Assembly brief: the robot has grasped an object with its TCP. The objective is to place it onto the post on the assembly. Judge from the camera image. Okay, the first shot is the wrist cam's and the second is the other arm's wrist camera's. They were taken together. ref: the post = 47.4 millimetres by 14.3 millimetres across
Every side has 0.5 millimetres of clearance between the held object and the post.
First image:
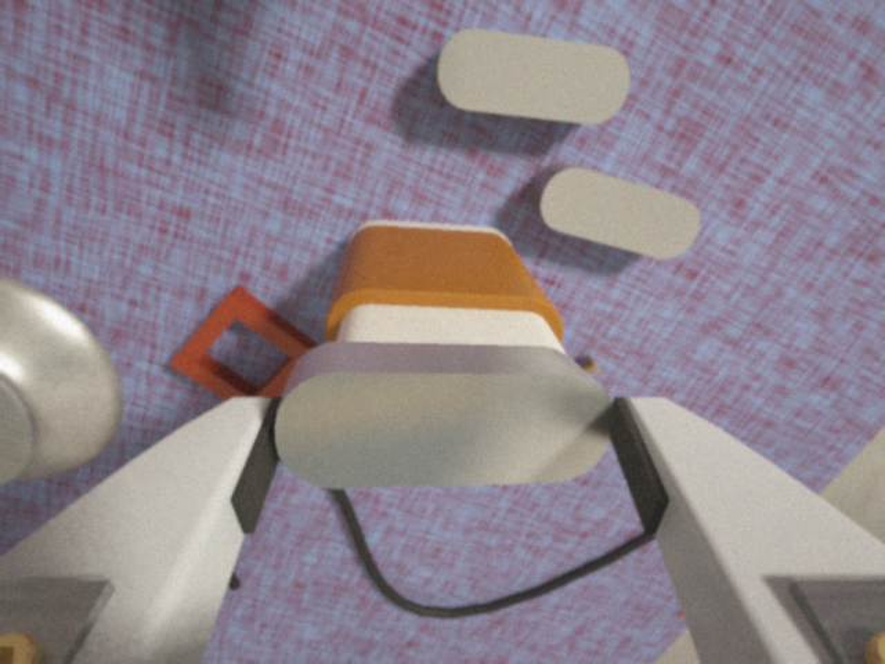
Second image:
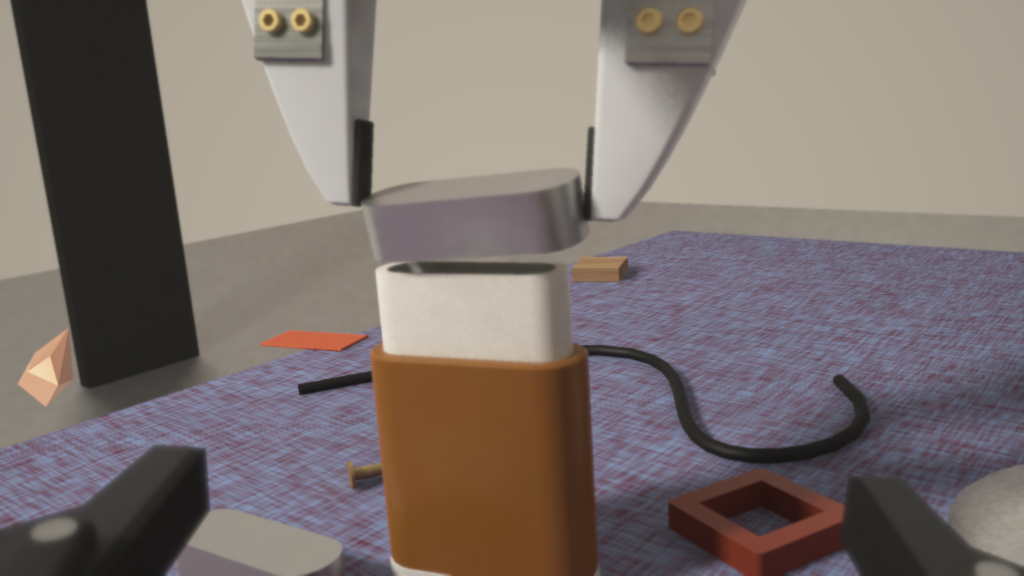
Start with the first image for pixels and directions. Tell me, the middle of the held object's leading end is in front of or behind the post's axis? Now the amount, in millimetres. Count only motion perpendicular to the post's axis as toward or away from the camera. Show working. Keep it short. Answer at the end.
The first image: leading end at (440, 393), post at (456, 384)
The second image: leading end at (478, 244), post at (469, 267)
Let g be the gap along the axis, d the offset away from the first image's camera, and s the offset to the right in the first image
s ≈ -3.1 mm
In the first image it looks 1.0 mm out along the axis: 0.55 g + 0.84 d + 0.03 s = 1.0
In the second image it looks 5.1 mm out along the axis: 0.98 g + 0.2 d + 0.04 s = 5.1
Solving: g = 5.8 mm, d = -2.5 mm
Answer: 2.5 mm in front
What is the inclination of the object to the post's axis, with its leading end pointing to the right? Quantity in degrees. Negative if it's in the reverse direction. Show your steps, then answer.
Leading end at (440, 393)
10 mm back along its center line: (450, 420)
If it were straight, that would be at (445, 428)
The difference has a component of 6.5 px to the right
At about 6.29 px/mm, that's 6.5 / 6.29 = 1.0 mm
Its tail end leans asin(1.0 / 10) = 6° that way, so its leading end points to the left
Answer: -6
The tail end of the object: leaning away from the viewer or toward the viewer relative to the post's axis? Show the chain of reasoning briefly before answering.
If it were straight, the object would be seen about 34° from end-on
It's seen about 27° from end-on
Its tail end leans 34 - 27 = 7° toward the viewer, so its leading end points away from the viewer
Answer: toward
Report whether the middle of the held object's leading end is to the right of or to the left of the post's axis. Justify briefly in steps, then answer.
Leading end at (440, 393), post at (456, 384)
Gap along the axis ≈ 5.8 mm
Pushed straight on, it lands at (437, 376)
Its miss has a component of 16.5 px to the left
Scale that way ≈ 5.29 px/mm
Offset = 16.5 / 5.29 = 3.1 mm
Answer: left
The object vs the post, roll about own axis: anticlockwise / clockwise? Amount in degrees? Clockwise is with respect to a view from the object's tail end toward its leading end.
1° clockwise
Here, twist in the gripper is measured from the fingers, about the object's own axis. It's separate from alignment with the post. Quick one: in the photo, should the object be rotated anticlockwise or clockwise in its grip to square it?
It should be rotated anticlockwise in its grip.
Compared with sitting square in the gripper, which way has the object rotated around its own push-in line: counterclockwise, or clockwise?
It has rotated clockwise, by 5 degrees.
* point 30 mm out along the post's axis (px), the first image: (479, 503)
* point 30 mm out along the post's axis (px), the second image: (459, 137)
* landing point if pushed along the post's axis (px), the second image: (480, 269)
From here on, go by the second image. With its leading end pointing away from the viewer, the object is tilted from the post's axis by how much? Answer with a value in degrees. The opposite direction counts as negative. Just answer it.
+6
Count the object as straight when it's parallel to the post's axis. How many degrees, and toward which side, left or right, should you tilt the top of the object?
7 degrees, right
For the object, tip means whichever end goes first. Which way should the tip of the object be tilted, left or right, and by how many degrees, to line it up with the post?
Left, 7 degrees
